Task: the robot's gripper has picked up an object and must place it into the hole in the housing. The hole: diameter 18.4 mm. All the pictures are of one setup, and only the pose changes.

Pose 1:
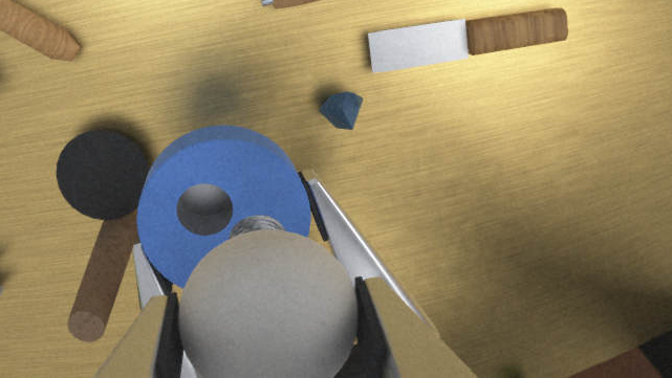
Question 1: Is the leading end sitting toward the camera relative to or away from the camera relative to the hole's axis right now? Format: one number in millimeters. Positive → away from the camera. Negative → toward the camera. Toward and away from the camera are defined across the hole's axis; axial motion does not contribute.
-1

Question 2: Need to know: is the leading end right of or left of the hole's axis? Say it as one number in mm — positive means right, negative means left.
15
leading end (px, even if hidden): [257, 240]

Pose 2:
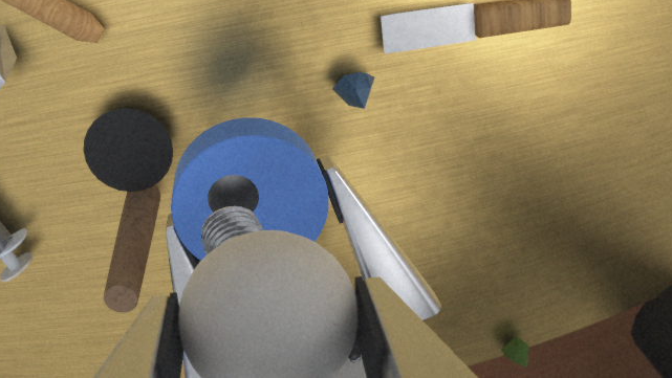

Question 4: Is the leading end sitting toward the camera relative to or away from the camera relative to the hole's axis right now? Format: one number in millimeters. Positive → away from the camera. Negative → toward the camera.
-13

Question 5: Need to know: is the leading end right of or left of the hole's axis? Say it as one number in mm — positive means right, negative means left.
-2

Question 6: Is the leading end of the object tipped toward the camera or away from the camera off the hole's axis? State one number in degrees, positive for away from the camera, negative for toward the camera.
0
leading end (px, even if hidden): [229, 231]
